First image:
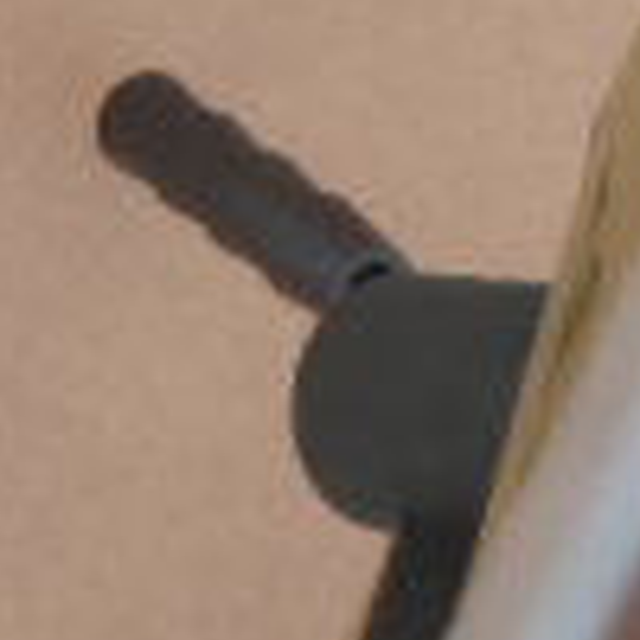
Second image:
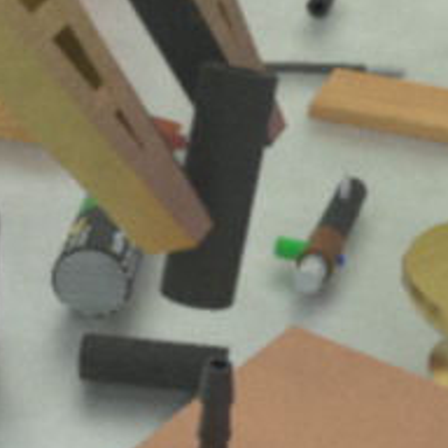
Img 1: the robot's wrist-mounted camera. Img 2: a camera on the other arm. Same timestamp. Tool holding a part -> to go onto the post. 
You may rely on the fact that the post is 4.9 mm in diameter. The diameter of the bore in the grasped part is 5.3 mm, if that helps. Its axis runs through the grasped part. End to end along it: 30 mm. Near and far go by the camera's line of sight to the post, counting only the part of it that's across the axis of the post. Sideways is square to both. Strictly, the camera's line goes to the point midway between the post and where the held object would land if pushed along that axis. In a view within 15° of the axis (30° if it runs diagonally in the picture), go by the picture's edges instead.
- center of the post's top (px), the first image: (373, 292)

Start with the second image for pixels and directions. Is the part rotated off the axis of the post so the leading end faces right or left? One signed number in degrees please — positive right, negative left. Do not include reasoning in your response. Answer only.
-7.3

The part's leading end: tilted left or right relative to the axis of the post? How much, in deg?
left, 7.3 degrees
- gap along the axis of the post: 9.9 mm

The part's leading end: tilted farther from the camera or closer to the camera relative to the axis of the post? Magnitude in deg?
closer, 14.8 degrees

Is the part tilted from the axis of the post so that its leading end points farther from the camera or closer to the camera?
closer
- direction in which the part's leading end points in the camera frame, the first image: [-0.57, 0.04, 0.82]
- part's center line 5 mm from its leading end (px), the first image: (469, 410)
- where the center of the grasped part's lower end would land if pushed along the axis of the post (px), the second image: (192, 362)
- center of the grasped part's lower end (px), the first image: (400, 402)
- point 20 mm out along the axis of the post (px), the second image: (228, 232)

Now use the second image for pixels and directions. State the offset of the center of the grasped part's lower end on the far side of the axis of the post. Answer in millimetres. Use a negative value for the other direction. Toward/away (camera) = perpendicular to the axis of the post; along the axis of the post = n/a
0.0
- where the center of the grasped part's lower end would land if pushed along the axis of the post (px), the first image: (291, 316)
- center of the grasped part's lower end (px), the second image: (196, 298)

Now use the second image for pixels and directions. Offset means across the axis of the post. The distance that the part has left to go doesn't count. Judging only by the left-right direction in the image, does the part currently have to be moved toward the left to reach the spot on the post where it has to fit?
No

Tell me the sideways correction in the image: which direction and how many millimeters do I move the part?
Right, 3.6 mm
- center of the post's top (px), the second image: (219, 364)
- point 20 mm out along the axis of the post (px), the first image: (611, 469)
